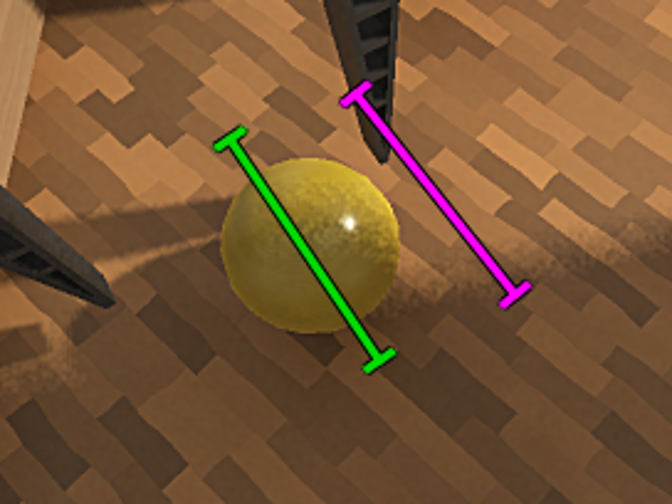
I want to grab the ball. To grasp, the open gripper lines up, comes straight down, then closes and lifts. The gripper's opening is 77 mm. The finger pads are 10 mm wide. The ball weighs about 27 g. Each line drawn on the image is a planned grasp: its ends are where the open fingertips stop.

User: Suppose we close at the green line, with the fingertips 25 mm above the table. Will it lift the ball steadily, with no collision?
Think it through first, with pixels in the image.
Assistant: Open fingertips: [229, 139] and [379, 360]
Way in: clear.
The fingers overlap it by 19 mm from their tips.
Width at the pads: 43 mm
Once gripped, the pads press on it about 10° from head-on.
Weight: about 27 g
Center of mass: [313, 246], 2 mm horizontally from the middle of where it's gripped
The pads can hold that.
Answer: Yes.
